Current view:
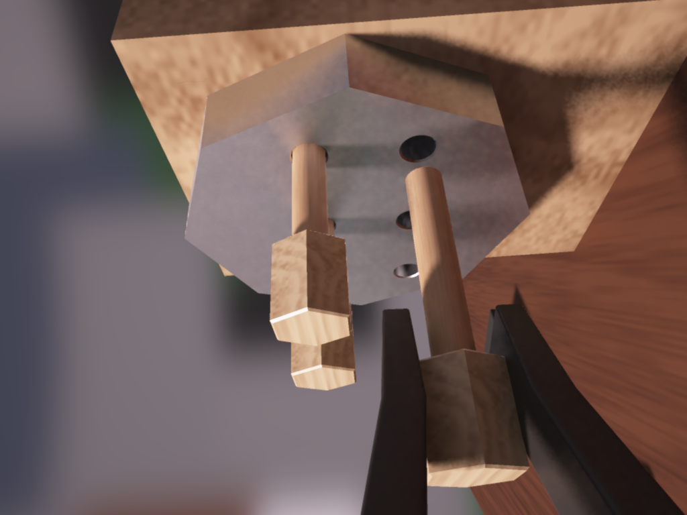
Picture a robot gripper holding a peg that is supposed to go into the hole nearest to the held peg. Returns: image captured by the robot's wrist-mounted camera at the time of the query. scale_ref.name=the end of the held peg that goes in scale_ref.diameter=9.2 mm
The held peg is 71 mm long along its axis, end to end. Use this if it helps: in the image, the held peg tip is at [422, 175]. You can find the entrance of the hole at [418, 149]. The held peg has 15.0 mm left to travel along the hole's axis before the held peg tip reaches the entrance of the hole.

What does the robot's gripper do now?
Move the peg 7 mm farther from the camera. Then slide it straight in.
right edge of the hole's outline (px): [436, 145]
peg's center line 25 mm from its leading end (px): [437, 259]
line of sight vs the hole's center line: 47°
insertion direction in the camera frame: [-0.06, -0.84, 0.54]
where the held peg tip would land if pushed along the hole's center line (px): [415, 132]
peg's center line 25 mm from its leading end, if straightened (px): [437, 259]
